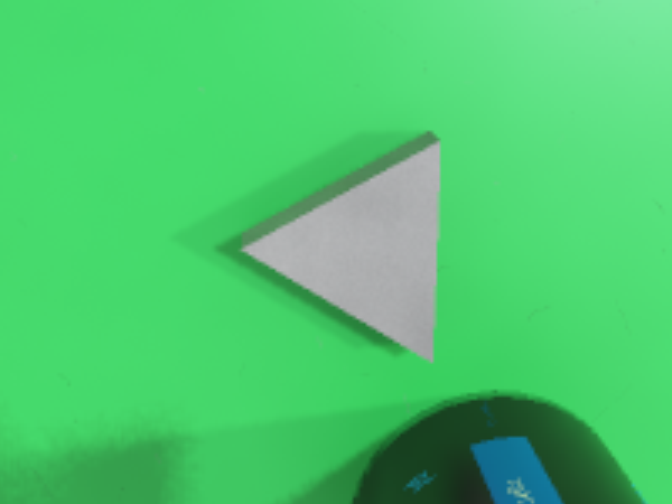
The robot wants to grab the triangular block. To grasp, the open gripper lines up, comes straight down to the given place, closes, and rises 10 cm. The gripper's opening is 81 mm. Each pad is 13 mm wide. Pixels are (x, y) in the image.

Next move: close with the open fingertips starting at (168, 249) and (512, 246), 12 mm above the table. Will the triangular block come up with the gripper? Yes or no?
Yes
